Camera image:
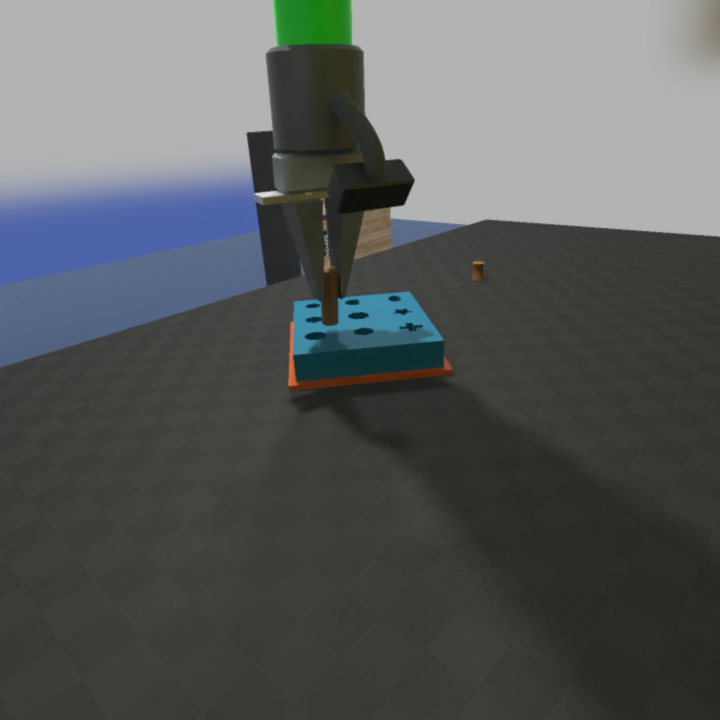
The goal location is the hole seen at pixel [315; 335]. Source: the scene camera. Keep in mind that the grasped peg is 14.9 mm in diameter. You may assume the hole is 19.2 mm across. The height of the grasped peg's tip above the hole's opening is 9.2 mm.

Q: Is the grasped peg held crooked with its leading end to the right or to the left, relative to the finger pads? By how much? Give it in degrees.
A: 0°
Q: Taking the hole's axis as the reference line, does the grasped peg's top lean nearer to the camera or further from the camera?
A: nearer
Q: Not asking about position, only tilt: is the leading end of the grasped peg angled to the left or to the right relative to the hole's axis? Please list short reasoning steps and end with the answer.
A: Leading end at [330, 322]
30 mm back along its center line: [329, 290]
If it were straight, that would be at [327, 289]
The difference has a component of 1.7 px to the right
At about 1.18 px/mm, that's 1.7 / 1.18 = 1.4 mm
Its top leans asin(1.4 / 30) = 3° that way, so its leading end points to the left
Answer: left
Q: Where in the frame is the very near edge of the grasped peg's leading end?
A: [330, 326]
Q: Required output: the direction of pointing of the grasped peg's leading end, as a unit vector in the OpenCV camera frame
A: [0.00, 0.87, 0.49]
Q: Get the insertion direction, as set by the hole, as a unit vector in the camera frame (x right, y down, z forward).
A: [0.05, 0.92, 0.39]
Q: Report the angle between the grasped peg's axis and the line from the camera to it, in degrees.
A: 64°
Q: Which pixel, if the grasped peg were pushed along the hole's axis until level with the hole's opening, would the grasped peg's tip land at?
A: [330, 332]
